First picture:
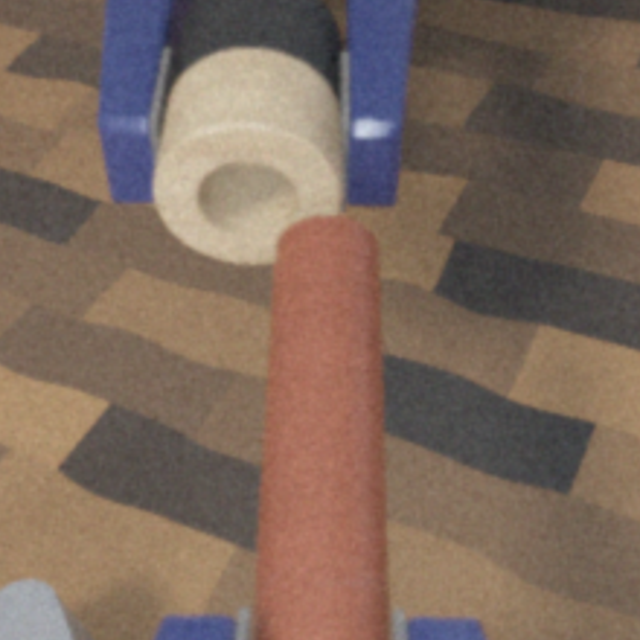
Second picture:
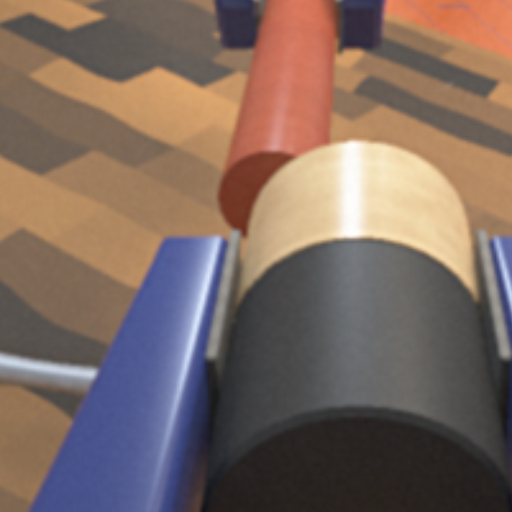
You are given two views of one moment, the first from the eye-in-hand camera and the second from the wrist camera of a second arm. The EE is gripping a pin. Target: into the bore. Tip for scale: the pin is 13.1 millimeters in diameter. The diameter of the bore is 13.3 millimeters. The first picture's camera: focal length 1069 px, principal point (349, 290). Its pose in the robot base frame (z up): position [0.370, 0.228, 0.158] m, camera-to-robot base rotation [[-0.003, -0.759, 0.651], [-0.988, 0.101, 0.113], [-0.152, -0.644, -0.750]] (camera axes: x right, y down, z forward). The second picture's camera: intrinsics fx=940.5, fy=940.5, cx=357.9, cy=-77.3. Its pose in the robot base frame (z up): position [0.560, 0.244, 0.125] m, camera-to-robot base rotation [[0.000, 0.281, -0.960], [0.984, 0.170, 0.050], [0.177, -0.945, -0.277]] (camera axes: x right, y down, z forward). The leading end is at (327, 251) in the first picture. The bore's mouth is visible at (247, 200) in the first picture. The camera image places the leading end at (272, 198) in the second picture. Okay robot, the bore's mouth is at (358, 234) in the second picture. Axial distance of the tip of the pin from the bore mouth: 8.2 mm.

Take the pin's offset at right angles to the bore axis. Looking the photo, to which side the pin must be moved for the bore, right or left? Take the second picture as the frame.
Right

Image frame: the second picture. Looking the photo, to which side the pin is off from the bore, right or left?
Left

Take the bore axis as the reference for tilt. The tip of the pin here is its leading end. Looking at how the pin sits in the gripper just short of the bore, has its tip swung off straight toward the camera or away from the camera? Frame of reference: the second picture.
Its tip has swung 3° toward the camera.

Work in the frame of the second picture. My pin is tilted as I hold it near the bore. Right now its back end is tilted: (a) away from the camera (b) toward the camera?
a

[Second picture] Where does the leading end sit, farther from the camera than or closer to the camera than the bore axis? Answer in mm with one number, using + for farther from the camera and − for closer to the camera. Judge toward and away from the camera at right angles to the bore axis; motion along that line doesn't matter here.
2

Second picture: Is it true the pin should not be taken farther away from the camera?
Yes
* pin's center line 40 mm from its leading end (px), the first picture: (322, 542)
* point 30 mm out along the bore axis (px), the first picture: (231, 382)
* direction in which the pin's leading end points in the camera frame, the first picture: [0.00, -0.76, 0.65]
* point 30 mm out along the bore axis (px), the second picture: (358, 99)
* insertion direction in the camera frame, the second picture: [0.00, 0.33, -0.95]
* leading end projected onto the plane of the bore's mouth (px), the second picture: (265, 242)
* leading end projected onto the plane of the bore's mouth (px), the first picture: (327, 207)

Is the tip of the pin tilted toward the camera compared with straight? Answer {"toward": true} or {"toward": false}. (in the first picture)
{"toward": true}

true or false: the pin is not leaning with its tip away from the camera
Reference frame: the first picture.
true

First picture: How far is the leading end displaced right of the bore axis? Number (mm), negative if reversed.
10
